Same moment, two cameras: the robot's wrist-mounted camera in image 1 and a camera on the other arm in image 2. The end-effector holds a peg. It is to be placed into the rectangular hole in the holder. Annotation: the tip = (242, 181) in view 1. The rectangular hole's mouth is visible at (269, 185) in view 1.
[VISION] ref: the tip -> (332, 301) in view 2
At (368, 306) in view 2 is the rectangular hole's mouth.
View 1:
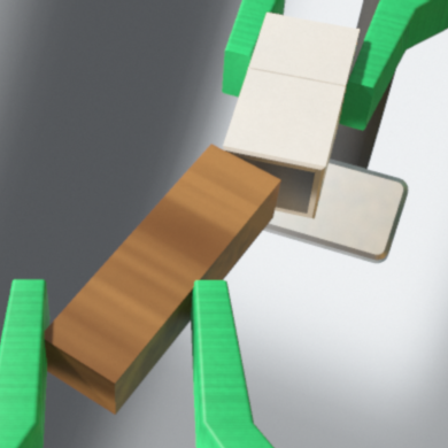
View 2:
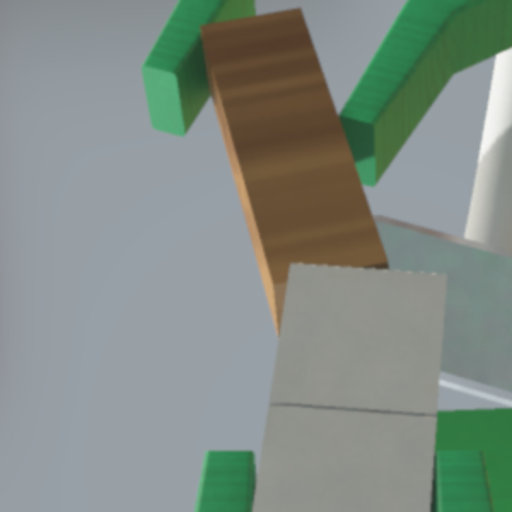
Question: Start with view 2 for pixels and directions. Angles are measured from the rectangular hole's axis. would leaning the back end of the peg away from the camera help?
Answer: no
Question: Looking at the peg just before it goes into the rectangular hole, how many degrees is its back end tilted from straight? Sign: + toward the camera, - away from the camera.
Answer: -2°
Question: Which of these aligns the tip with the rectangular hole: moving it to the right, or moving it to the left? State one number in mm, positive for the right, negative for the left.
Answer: 3.5
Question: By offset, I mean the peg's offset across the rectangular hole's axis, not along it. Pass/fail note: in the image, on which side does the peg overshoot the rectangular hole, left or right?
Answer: Left
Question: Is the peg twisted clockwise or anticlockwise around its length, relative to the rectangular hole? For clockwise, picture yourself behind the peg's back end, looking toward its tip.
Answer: clockwise
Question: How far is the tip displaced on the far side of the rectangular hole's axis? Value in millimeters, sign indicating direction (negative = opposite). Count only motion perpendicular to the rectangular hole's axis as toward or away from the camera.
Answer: 2.3
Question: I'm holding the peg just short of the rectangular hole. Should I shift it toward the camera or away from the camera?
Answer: I should shift it toward the camera.
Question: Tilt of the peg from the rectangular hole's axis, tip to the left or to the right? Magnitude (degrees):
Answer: 19 degrees right
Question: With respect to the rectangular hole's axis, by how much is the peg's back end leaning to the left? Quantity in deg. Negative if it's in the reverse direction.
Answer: 19
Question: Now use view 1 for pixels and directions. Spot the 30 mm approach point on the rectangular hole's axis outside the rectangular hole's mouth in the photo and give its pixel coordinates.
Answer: (220, 357)
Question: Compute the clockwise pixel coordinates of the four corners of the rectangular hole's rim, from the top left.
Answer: (230, 155), (315, 172), (307, 213), (226, 196)
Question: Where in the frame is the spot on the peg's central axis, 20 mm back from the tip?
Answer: (163, 275)
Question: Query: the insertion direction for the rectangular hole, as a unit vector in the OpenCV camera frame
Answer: [0.28, -0.80, 0.53]
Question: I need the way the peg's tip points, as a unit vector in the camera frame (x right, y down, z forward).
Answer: [0.57, -0.68, 0.45]
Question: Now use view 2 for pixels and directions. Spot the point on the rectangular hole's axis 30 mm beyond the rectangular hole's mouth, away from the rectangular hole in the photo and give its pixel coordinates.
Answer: (391, 93)
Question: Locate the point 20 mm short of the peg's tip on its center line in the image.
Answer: (289, 161)
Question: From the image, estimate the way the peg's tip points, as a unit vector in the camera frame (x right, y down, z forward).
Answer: [0.23, 0.79, -0.56]
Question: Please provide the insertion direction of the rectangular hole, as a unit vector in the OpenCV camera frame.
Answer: [-0.09, 0.81, -0.57]
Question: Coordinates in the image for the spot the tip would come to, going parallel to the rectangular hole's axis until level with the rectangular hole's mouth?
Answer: (330, 317)
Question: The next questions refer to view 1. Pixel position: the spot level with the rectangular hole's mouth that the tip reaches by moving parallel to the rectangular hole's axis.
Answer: (245, 170)
